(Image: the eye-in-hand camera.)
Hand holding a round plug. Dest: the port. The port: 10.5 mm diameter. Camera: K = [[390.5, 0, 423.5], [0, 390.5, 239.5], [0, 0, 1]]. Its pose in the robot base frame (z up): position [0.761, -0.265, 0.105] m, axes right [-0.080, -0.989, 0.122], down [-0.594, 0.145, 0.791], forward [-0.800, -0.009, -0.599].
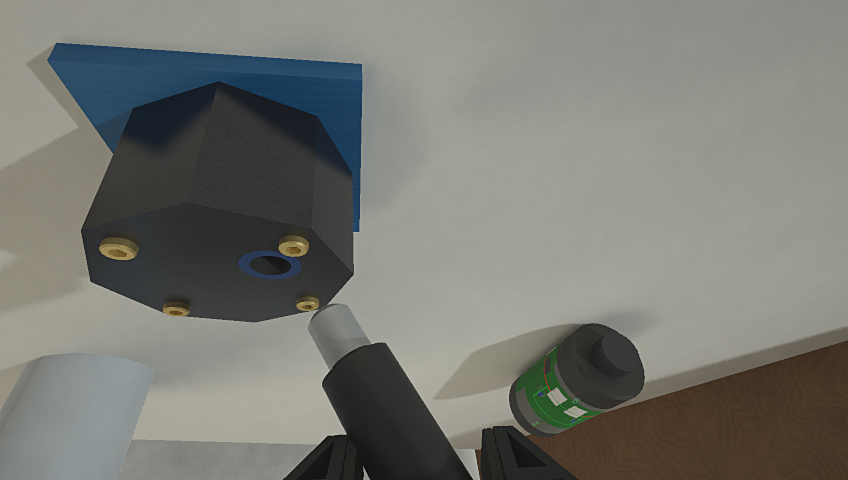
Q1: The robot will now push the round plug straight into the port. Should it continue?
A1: No. Swing the round plug's tail end 26 degrees left and 10 degrees farther from the camera, pivoting on its leading end. Move the round plug 13.6 mm left and 13.1 mm farther from the camera. Then push it straight in.
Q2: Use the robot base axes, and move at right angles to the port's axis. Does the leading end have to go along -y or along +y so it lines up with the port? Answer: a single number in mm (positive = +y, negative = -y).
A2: 17.4
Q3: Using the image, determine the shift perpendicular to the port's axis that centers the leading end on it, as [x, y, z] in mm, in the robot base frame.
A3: [-7.3, 17.4, -1.0]
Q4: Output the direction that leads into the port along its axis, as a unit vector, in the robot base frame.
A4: [0.08, -0.02, -1.00]
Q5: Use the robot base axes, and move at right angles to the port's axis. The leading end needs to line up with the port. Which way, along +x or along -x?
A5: -x
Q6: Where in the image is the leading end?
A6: (325, 313)
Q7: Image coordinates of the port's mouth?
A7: (270, 265)
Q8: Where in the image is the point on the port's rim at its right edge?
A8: (291, 266)
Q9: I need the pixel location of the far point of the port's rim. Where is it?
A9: (271, 274)
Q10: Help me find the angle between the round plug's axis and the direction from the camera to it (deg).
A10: 64 degrees
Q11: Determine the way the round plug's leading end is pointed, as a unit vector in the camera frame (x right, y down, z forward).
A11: [-0.56, -0.69, 0.46]
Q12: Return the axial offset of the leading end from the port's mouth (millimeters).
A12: 18.8 mm
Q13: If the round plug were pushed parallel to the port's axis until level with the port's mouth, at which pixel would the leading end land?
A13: (327, 242)
